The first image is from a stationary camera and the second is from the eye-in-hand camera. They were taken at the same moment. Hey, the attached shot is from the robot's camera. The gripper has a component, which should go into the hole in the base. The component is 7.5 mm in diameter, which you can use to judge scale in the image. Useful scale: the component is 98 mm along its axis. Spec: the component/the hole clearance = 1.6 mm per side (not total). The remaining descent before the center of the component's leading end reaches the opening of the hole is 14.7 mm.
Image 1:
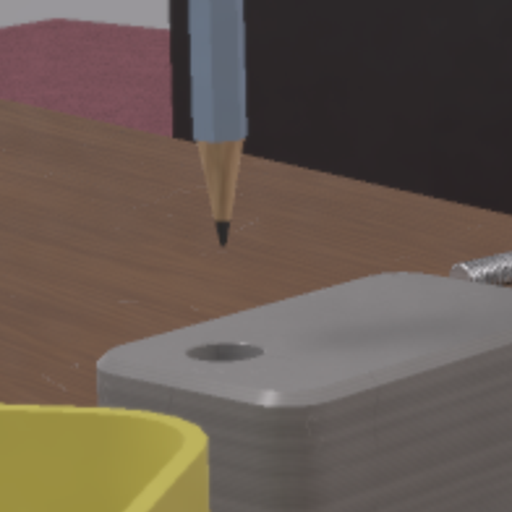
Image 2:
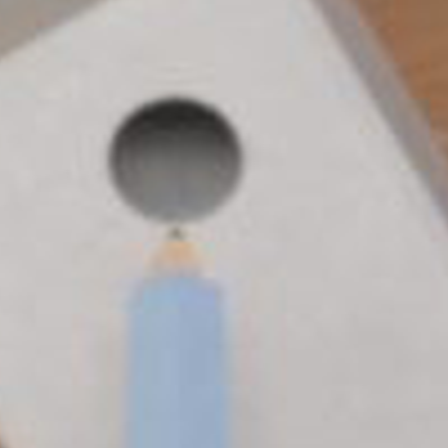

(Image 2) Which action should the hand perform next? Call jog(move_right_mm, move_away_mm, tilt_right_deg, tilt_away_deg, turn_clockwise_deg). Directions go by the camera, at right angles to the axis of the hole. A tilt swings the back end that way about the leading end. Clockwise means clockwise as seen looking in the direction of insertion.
jog(0.0, -0.2, 0, 0, 0)
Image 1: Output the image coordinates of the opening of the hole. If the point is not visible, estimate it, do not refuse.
(224, 351)
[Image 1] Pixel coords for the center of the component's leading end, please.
(223, 246)
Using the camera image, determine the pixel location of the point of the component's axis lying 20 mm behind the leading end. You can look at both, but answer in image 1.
(219, 101)
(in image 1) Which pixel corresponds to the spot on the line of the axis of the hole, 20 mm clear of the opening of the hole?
(220, 208)
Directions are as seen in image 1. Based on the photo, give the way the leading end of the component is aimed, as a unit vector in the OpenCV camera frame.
[0.03, 0.98, 0.22]
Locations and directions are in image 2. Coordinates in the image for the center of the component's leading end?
(176, 232)
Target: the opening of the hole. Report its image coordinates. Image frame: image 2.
(175, 161)
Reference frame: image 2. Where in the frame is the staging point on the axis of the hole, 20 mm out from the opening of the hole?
(176, 256)
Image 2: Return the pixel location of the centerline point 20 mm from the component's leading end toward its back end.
(176, 340)
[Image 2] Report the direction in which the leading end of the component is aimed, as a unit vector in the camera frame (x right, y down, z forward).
[0.01, -0.28, 0.96]
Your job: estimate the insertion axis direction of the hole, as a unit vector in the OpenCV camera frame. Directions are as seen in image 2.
[0.01, -0.28, 0.96]
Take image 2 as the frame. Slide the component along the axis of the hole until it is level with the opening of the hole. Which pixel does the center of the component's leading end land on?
(175, 164)
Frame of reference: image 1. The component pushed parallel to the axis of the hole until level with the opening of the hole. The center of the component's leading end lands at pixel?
(226, 351)
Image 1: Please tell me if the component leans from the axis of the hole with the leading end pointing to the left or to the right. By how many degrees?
0°
